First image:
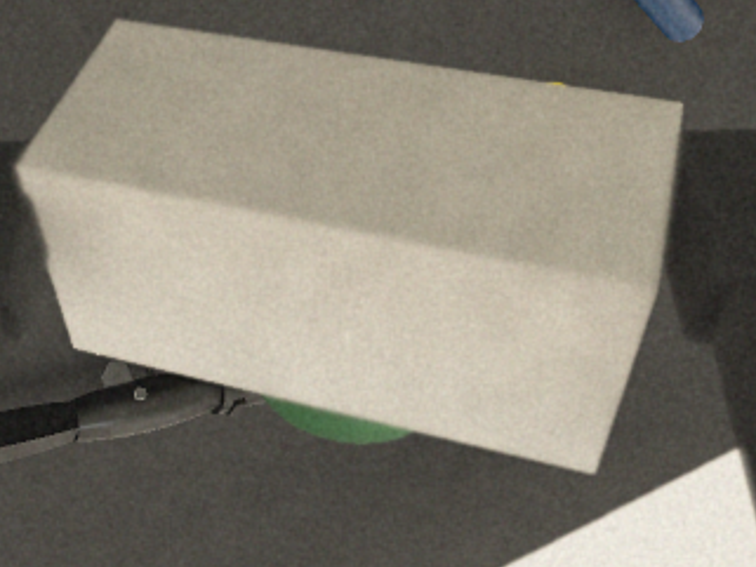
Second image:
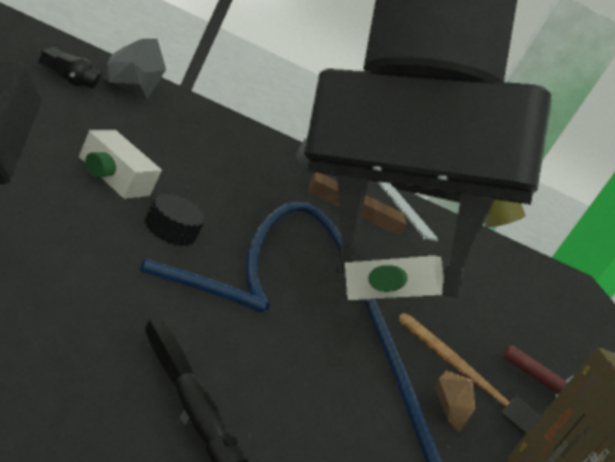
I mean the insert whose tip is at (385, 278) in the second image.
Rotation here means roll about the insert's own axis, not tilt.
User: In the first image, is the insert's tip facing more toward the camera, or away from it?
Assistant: Away
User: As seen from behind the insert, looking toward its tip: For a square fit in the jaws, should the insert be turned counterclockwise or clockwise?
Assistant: Counterclockwise
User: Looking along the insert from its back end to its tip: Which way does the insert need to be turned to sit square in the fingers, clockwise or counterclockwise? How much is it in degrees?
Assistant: 15.6° counterclockwise
